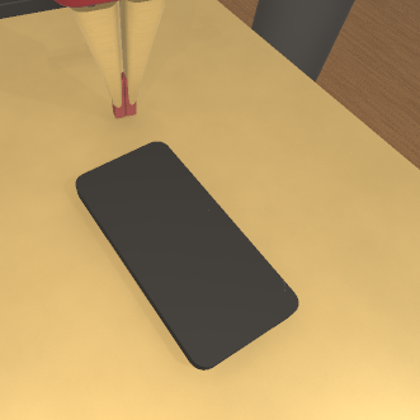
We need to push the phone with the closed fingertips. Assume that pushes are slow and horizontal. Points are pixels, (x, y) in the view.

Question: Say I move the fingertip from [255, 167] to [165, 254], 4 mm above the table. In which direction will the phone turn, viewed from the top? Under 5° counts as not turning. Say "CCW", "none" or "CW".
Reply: none
